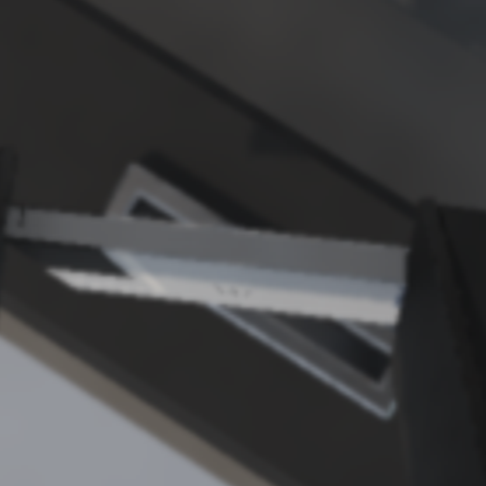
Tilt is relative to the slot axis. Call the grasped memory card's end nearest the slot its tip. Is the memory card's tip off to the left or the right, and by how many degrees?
The right, 5°

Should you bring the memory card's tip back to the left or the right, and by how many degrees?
The left, 5°

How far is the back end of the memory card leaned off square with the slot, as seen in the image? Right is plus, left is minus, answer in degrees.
-5°

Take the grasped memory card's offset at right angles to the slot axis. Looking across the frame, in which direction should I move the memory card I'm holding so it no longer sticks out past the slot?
To the right.

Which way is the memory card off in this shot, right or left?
It's off to the left.

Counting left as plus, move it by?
-2.4 mm

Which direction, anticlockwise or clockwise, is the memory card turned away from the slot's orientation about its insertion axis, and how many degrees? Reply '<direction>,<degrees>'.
anticlockwise,25

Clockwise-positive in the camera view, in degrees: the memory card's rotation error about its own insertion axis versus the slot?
-25°

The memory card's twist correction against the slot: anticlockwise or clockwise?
The twist correction is clockwise.

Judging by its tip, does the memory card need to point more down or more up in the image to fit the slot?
up

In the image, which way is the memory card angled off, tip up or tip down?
Tip down

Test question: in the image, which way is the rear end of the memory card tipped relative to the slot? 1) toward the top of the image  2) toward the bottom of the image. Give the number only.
1
